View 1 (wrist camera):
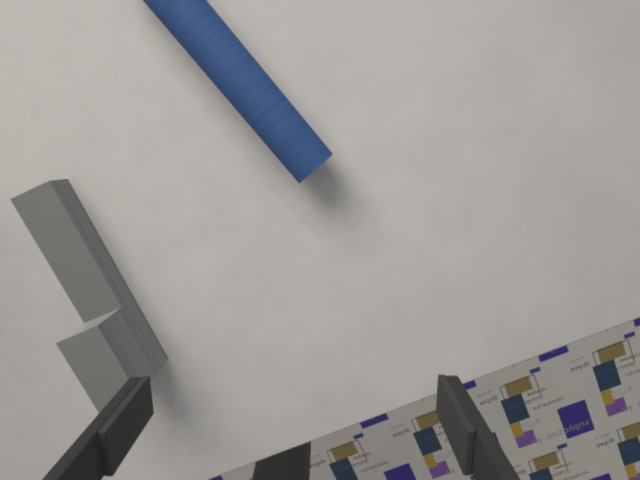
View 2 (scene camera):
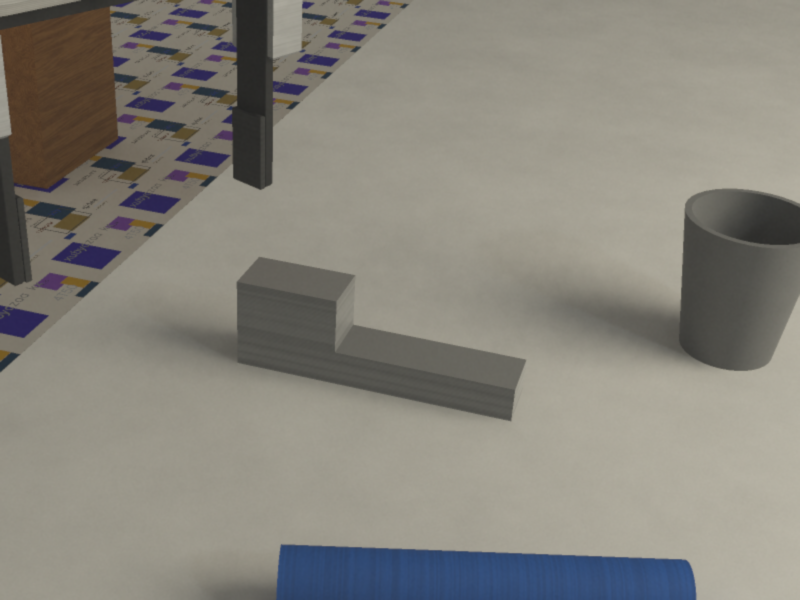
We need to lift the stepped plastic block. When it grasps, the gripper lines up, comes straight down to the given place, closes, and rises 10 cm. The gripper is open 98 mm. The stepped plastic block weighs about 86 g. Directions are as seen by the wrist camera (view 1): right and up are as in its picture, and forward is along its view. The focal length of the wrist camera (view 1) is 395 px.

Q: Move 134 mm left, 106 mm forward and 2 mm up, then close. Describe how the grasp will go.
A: It's held firmly, and lifts cleanly.

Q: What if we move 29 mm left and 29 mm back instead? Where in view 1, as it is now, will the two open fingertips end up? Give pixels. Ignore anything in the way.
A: [0, 435] and [360, 434]

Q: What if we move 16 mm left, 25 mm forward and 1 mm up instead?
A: [139, 367] and [379, 366]
